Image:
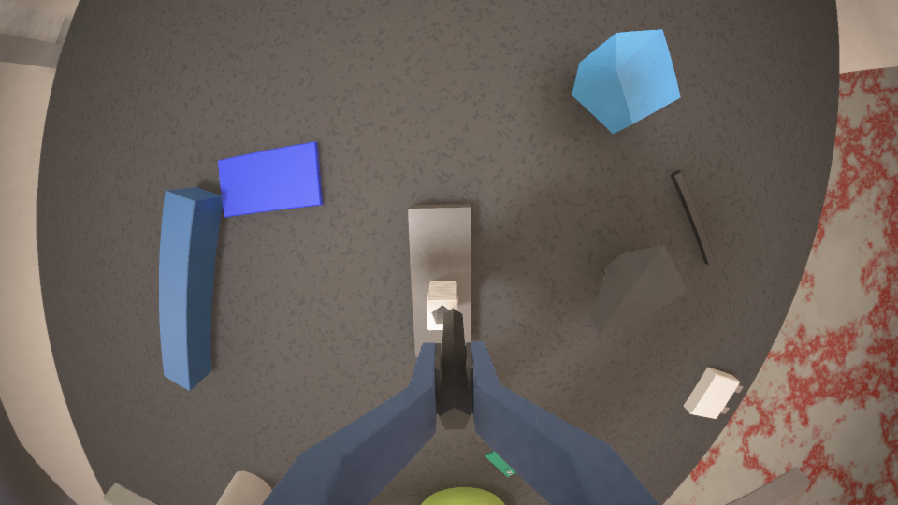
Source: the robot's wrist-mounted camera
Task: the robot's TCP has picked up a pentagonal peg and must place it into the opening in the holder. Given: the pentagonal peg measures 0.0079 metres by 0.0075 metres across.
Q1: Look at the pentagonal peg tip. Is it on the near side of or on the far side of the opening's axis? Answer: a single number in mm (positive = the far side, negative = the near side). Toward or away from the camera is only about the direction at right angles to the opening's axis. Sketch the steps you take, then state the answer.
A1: Tip at (453, 317), opening at (442, 316)
Gap along the axis ≈ 3.8 mm
Pushed straight in, it lands at (453, 313)
Its miss has a component of 2.4 px to the near side
Scale that way ≈ 2.12 px/mm
Offset = 2.4 / 2.12 = 1.1 mm
So: -1.1
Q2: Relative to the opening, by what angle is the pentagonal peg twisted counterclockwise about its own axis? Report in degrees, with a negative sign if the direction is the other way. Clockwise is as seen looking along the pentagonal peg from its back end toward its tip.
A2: 0
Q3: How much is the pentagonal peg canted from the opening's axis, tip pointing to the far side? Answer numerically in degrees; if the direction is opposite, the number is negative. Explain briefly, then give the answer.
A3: If it were straight, the pentagonal peg would be seen about 23° from end-on
It's seen about 23° from end-on
Its back end leans 23 - 23 = 0°
So: 0
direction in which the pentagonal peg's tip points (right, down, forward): [0.01, -0.22, 0.97]
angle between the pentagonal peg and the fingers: 0 degrees
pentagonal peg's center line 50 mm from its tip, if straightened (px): (455, 383)
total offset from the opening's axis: 4.7 mm
